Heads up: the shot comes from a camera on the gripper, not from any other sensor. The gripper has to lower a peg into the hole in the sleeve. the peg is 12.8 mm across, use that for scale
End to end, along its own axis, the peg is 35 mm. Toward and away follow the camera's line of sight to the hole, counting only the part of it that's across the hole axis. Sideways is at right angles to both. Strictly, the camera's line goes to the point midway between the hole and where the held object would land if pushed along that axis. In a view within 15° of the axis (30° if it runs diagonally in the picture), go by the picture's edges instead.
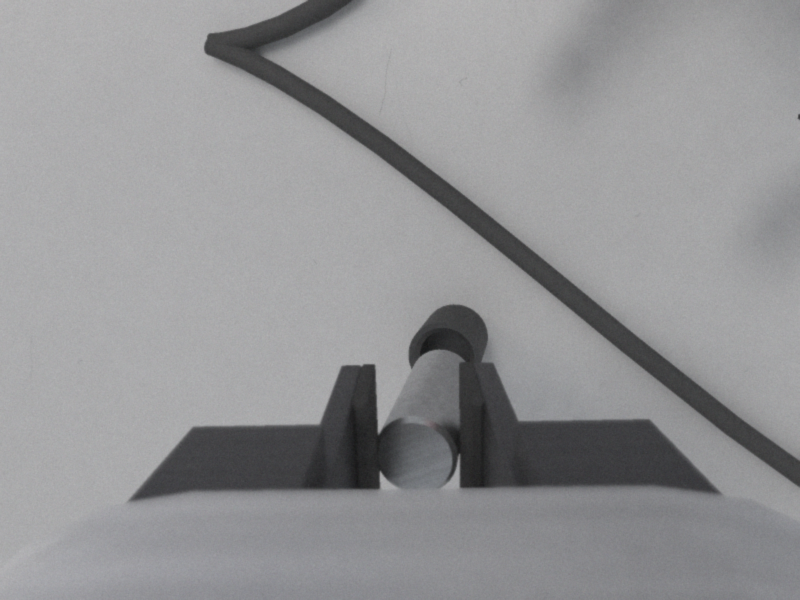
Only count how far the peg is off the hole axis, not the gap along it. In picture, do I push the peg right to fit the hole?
No
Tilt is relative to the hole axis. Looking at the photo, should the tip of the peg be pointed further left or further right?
It should be pointed further right.
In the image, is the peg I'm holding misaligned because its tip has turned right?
No
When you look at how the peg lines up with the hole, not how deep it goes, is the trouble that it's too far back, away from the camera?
No
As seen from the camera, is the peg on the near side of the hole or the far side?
near
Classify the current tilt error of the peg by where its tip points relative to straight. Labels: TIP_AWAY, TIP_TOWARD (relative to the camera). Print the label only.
TIP_AWAY
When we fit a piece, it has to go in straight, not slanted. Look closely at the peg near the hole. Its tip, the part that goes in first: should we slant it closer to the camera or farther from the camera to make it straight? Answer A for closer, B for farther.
A
